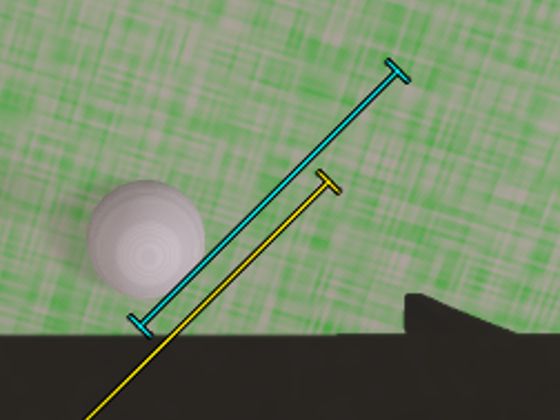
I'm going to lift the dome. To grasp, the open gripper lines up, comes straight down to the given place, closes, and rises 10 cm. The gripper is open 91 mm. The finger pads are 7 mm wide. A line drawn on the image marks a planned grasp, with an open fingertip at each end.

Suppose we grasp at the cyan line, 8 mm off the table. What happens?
A finger catches its edge, and pushes it aside.
